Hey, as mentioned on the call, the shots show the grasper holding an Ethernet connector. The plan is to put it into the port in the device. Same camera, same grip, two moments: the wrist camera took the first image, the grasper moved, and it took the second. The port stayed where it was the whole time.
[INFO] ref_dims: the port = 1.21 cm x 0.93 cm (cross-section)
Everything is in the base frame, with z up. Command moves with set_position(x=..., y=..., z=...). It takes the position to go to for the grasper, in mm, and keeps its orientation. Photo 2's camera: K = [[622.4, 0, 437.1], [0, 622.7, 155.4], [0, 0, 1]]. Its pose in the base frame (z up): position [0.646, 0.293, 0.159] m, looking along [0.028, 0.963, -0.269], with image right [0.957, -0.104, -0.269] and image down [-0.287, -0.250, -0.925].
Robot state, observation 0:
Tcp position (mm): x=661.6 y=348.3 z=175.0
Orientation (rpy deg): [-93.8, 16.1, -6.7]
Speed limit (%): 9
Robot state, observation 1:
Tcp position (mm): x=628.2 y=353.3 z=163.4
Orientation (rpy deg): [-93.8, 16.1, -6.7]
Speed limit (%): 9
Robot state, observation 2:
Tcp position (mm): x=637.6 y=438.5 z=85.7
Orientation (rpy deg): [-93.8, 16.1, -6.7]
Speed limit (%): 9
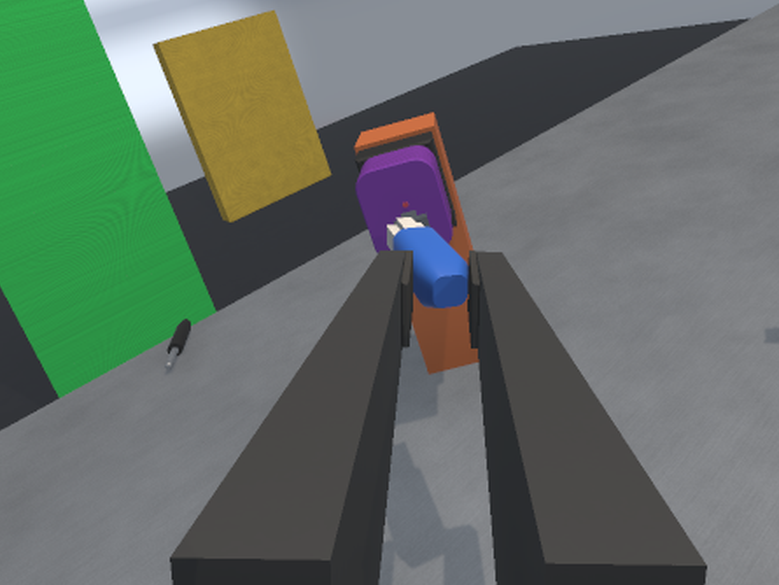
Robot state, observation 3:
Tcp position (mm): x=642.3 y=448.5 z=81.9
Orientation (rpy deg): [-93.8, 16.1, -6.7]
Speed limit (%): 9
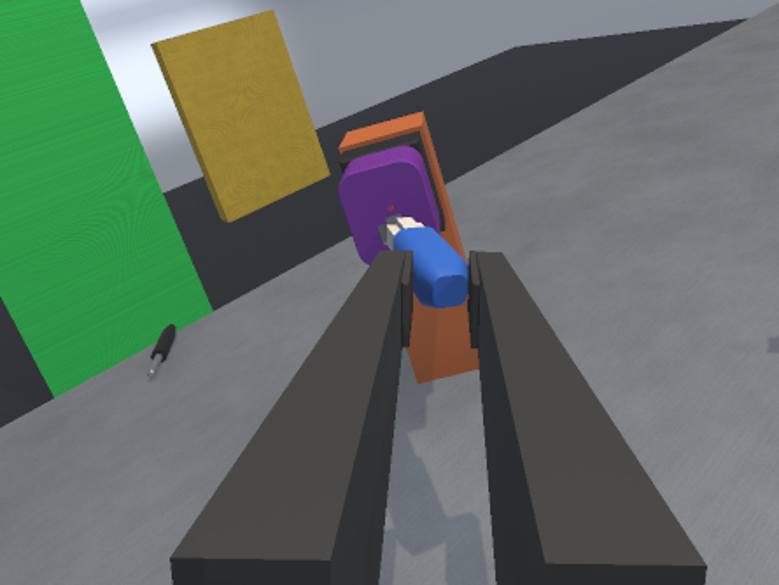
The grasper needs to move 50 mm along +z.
set_position(x=642.3, y=448.5, z=131.9)

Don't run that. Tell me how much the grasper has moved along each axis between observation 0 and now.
x=-19.3 y=100.2 z=-93.1

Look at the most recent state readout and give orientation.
[-93.8, 16.1, -6.7]

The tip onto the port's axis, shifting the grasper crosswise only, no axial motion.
set_position(x=640.3, y=448.7, z=82.4)
